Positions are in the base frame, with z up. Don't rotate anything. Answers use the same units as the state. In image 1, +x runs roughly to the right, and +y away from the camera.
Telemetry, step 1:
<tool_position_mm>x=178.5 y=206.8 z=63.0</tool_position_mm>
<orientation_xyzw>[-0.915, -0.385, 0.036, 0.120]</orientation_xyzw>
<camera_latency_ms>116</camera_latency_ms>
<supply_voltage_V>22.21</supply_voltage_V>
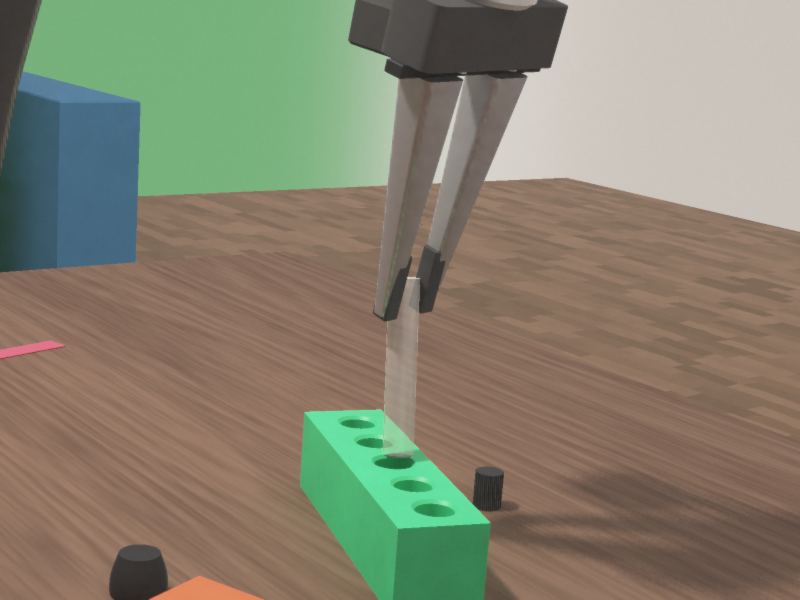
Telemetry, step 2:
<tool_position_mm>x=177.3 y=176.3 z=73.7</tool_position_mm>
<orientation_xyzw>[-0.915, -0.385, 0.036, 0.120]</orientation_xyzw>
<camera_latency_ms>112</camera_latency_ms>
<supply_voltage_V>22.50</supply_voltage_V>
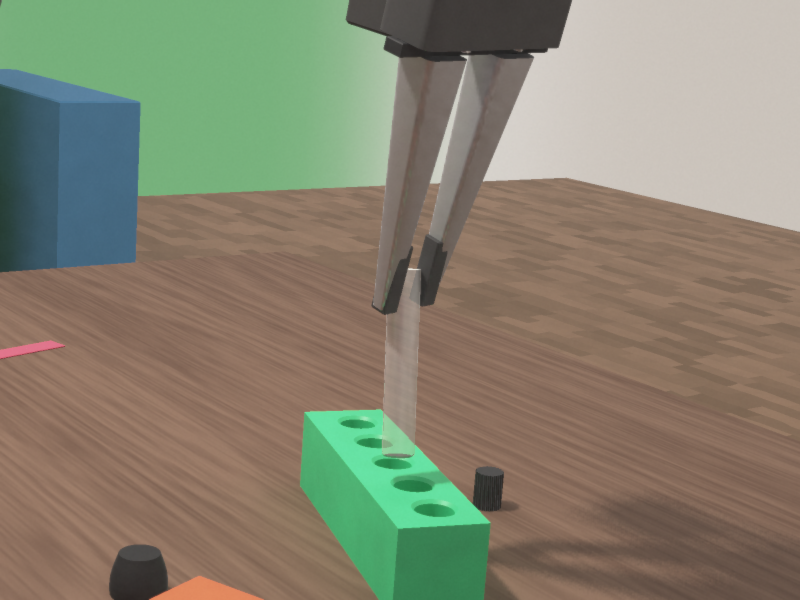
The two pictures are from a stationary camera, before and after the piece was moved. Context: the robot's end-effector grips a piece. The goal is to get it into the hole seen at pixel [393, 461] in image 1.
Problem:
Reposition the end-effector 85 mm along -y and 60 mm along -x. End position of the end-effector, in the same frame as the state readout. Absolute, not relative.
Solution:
x=117.3 y=91.3 z=73.7
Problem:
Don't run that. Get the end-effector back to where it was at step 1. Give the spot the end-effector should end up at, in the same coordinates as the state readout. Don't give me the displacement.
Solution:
x=178.5 y=206.8 z=63.0
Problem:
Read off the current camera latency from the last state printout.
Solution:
112 ms
